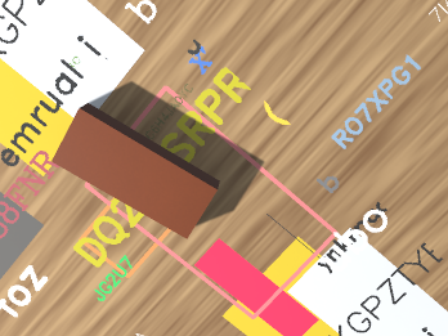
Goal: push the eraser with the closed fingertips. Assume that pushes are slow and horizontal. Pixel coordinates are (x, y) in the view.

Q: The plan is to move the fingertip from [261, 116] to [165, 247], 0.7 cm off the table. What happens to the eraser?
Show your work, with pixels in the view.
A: In the view, it goes mostly down.
The center of mass is at [137, 171].
The push's line passes right of the center of mass.
Pushing down, right of the center of mass, turns it clockwise.
Answer: It slides, and turns clockwise by about 55° (seen from above).
